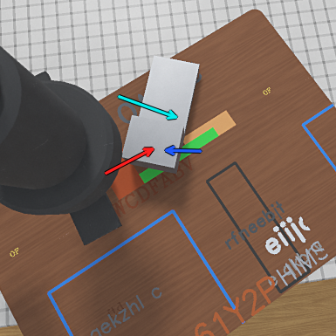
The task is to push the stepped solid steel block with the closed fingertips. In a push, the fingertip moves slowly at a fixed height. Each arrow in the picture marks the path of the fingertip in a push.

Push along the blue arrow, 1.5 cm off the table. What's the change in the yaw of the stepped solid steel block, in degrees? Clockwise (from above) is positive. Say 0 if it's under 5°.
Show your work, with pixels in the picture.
The push goes from [200, 151] to [166, 150].
In the picture, it goes mostly left.
The center of mass is at [161, 125].
The push's line passes below the center of mass.
Pushing left, below the center of mass, turns it clockwise.
Answer: 19
